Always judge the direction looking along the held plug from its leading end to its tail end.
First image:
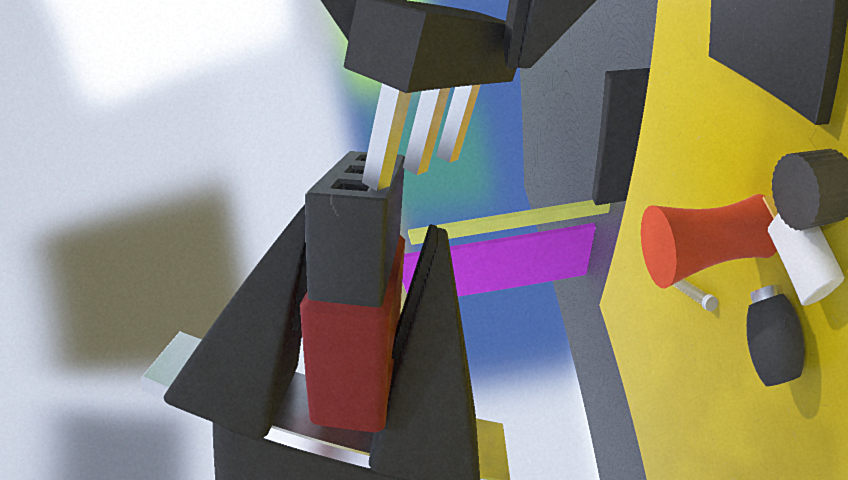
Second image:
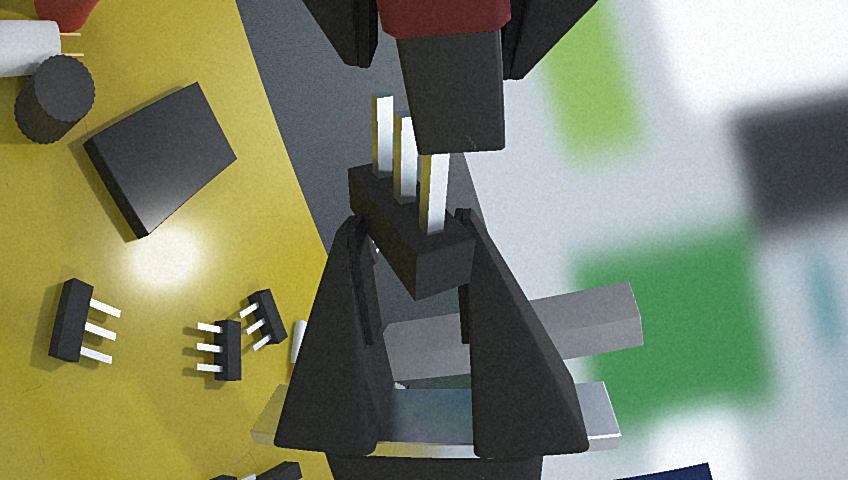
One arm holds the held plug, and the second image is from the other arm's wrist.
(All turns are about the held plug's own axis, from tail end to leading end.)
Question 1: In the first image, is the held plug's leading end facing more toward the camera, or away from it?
Away

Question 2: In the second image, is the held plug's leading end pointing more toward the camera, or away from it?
Toward

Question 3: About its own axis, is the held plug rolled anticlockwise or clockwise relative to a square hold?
Anticlockwise

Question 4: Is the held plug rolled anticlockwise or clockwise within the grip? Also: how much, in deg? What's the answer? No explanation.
33° anticlockwise
